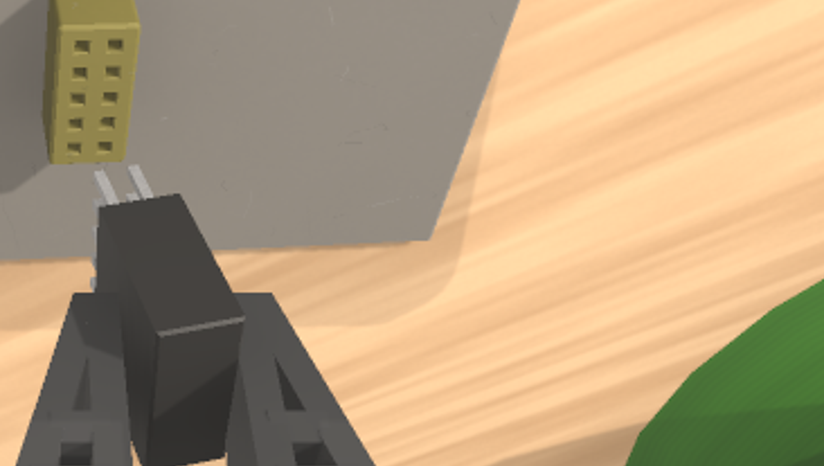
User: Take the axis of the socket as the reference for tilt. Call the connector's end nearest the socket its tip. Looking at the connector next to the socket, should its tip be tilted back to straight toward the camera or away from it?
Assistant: Its tip should be tilted back toward the camera.
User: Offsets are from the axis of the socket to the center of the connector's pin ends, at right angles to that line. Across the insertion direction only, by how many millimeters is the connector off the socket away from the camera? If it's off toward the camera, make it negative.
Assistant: +4 mm
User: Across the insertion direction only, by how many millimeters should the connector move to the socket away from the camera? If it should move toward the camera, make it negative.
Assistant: -4 mm
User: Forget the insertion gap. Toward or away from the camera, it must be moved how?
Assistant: Toward the camera
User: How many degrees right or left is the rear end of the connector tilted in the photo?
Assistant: 9.4° right.
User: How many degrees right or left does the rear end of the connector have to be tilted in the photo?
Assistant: 9.4° left.
